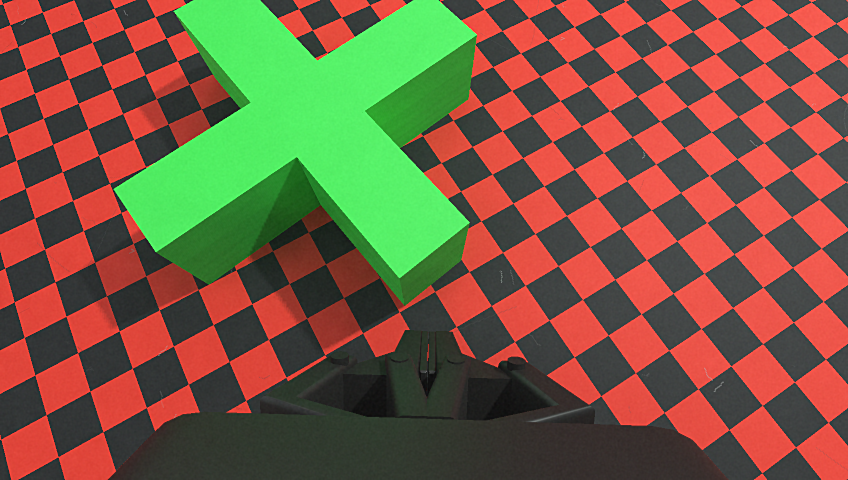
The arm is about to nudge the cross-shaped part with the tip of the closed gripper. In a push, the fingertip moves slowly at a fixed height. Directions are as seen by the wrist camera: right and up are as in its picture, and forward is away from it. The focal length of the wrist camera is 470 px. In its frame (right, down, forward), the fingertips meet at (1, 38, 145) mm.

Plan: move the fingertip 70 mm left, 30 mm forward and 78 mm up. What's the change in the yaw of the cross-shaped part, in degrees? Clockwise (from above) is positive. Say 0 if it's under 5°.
27

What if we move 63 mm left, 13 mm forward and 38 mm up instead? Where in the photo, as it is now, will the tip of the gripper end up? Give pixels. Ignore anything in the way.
(241, 242)
